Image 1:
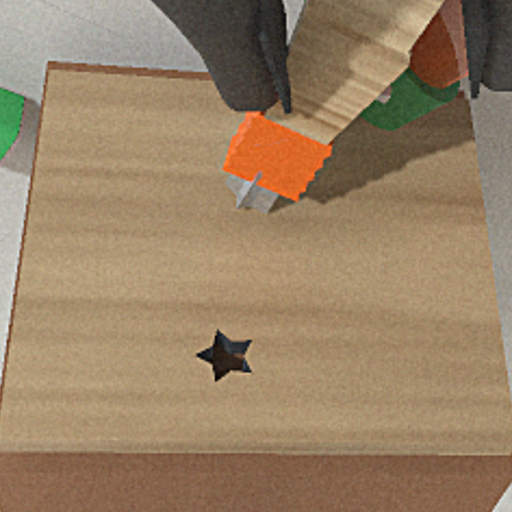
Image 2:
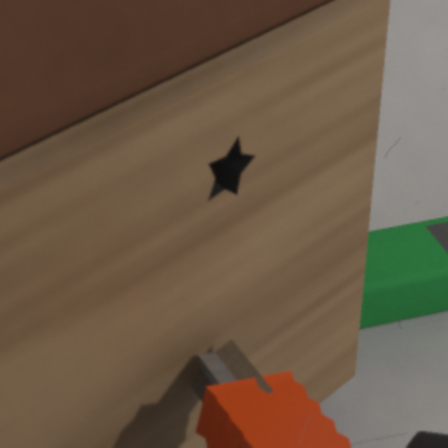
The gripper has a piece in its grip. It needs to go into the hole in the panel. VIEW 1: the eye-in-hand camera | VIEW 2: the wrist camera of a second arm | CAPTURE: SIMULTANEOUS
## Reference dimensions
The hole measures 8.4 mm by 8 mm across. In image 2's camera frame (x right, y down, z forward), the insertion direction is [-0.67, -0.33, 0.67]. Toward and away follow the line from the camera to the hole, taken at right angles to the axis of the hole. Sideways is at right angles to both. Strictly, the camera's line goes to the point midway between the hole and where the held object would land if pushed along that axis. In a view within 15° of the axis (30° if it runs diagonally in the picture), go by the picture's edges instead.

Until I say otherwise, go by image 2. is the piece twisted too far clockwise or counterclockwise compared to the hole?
clockwise
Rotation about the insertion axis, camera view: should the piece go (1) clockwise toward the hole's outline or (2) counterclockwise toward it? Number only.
2
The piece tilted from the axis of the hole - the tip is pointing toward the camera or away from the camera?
away
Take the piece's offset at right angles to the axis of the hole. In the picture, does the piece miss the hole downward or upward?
It misses downward in the picture.
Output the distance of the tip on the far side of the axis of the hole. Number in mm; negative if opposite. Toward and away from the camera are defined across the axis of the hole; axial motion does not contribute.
18.2
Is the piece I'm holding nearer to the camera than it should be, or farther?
It's farther than it should be.
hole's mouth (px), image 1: x=226, y=355
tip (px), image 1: x=248, y=194
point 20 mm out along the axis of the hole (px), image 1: x=234, y=277
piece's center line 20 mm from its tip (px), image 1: x=300, y=114
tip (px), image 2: x=216, y=365
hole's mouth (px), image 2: x=229, y=170
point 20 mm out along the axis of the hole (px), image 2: x=371, y=249
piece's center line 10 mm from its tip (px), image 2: x=258, y=420
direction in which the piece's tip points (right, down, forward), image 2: [-0.42, -0.41, 0.81]
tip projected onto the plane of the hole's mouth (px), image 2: x=209, y=360
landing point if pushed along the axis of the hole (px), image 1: x=248, y=199
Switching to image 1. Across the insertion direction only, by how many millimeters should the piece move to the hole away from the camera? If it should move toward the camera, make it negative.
-27.2 mm
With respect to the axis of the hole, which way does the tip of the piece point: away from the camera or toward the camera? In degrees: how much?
1° toward
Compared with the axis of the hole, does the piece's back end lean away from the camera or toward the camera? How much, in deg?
1° away
